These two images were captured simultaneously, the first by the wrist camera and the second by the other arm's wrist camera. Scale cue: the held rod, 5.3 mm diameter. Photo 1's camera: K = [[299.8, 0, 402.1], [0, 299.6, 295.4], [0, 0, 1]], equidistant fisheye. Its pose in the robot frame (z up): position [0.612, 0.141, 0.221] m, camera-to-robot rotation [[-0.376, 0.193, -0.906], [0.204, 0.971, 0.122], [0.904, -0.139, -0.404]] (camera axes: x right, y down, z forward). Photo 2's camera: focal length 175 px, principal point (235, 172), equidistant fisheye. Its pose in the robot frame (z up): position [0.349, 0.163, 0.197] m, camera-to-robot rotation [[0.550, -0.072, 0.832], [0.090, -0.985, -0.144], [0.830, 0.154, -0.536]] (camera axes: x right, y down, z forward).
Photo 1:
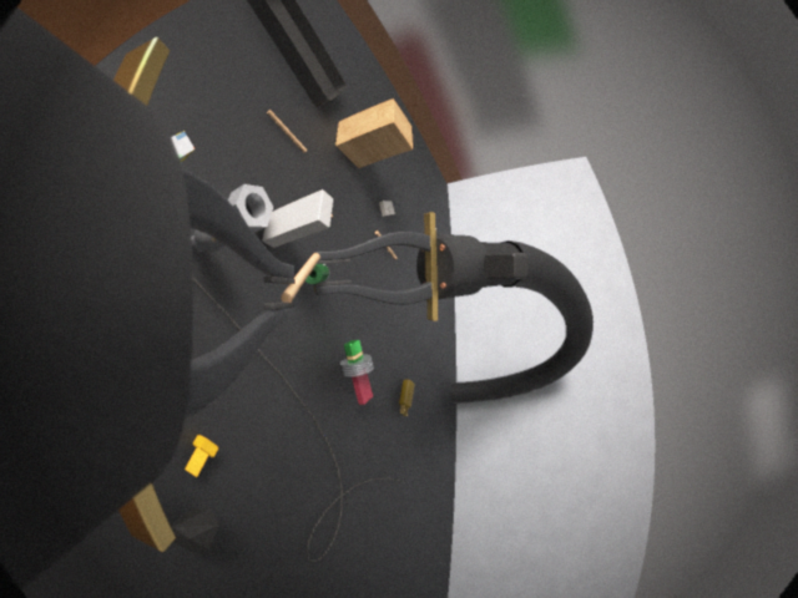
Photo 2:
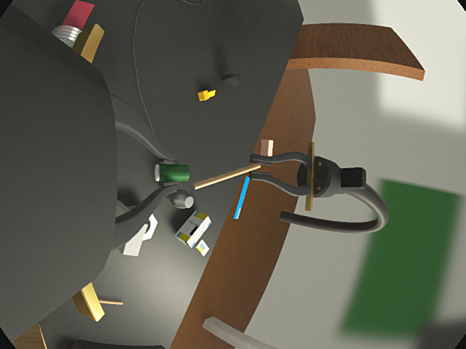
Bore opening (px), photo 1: (312, 274)
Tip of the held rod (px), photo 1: (316, 257)
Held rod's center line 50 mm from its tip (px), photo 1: (297, 281)
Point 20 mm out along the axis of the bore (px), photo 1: (304, 275)
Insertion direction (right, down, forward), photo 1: [-0.04, -0.12, 0.99]
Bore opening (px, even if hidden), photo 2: (187, 172)
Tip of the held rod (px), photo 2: (194, 186)
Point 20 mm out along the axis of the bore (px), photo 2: (208, 172)
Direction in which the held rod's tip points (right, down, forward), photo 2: [-0.83, 0.27, -0.49]
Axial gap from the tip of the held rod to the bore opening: 4.7 mm
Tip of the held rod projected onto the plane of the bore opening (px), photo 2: (188, 186)
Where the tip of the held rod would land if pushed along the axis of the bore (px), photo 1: (317, 257)
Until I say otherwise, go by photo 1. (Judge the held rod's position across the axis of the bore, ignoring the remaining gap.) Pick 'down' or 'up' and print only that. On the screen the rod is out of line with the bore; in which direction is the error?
up
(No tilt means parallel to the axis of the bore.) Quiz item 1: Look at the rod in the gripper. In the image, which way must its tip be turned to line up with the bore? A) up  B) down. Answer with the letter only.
B
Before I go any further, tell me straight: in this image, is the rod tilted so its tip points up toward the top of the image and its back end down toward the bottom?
Yes
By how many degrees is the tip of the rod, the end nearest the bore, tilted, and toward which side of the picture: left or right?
2° to the left
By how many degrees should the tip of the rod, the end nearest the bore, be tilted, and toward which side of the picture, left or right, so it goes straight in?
2° to the right
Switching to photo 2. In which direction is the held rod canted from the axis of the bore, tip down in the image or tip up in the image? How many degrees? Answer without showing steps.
Down, 16°
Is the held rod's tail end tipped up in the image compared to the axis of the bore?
Yes
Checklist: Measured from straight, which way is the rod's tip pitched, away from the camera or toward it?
The tip is pitched 2° away from the camera.
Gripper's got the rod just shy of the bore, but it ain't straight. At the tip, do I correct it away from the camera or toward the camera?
Toward
